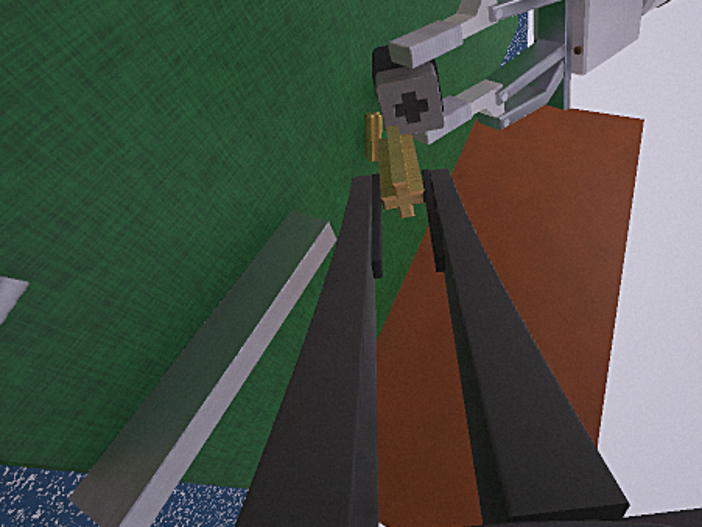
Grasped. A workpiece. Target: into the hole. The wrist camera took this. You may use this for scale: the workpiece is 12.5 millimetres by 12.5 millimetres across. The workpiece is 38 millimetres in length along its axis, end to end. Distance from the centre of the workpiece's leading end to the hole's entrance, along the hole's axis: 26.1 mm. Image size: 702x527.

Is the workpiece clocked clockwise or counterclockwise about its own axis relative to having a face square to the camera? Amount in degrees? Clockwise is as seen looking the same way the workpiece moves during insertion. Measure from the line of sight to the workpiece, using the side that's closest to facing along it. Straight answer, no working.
3° counterclockwise
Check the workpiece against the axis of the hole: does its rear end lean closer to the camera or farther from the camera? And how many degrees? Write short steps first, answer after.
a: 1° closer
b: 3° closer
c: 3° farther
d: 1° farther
Tip at (395, 140)
30 mm back along its center line: (401, 186)
If it were straight, that would be at (399, 191)
The difference has a component of 4.2 px closer to the camera
At about 2.66 px/mm, that's 4.2 / 2.66 = 1.6 mm
Its rear end leans asin(1.6 / 30) = 3° that way, so its tip points farther from the camera
Answer: b
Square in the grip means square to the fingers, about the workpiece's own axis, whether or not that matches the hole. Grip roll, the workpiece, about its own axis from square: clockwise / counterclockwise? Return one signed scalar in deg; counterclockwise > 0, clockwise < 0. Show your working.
Across its tip, its midline runs from (380, 143) to (410, 137)
Square in the fingers, that would run from (380, 141) to (410, 138)
So it's rolled about 6° counterclockwise
Answer: 6
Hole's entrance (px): (411, 108)
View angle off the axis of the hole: 27°
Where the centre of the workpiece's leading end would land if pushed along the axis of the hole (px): (392, 108)
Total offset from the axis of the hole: 7.5 mm
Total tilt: 4°
